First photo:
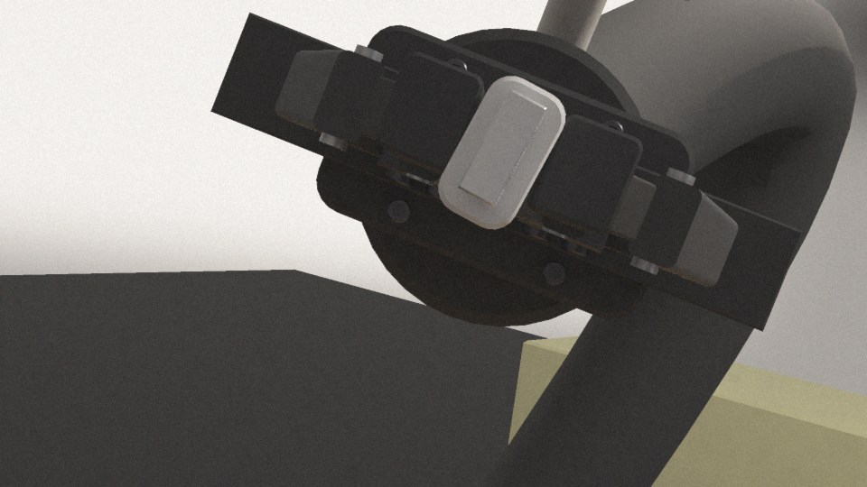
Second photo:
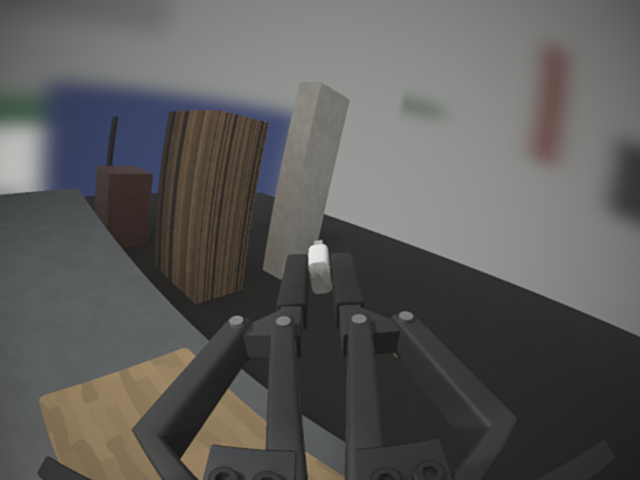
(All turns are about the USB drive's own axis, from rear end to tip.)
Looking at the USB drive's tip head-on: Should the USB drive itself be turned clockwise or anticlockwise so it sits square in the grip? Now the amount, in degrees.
anticlockwise, 7°
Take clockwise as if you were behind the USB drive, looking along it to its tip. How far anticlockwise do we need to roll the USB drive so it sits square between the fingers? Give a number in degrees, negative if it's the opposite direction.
-7
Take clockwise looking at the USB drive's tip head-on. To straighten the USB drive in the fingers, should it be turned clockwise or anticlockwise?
anticlockwise
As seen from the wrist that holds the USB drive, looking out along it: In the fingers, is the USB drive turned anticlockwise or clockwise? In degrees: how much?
anticlockwise, 7°
